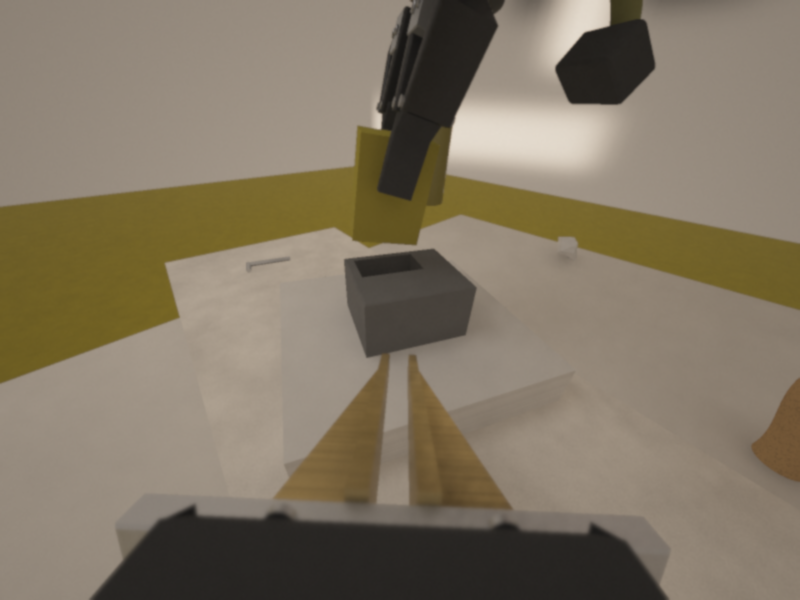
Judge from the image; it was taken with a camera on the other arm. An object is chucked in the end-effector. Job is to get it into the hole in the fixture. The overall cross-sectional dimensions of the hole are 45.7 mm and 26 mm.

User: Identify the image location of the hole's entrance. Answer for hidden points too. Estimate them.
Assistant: (388, 264)
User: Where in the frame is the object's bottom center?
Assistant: (382, 235)
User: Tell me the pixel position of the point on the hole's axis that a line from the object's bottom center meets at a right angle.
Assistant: (388, 237)
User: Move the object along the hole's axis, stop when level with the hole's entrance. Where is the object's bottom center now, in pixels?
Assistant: (382, 261)
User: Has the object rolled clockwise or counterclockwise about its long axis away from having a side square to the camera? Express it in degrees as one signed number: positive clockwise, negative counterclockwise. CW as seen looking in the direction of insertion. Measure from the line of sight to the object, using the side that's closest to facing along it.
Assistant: -12
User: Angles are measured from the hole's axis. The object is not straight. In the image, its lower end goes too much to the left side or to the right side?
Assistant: left
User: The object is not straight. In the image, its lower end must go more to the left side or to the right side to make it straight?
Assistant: right
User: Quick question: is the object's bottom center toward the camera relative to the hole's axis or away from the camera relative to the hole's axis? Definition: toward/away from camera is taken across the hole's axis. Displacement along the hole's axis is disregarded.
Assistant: away
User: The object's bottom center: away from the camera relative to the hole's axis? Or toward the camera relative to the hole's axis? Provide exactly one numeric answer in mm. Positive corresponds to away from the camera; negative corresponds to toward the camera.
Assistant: 4.3
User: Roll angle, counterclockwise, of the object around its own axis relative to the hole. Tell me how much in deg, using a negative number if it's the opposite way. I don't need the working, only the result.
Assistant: -8
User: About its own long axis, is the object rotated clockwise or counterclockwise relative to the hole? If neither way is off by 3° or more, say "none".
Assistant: clockwise
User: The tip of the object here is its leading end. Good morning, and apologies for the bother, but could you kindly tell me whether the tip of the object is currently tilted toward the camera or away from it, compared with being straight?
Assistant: Away
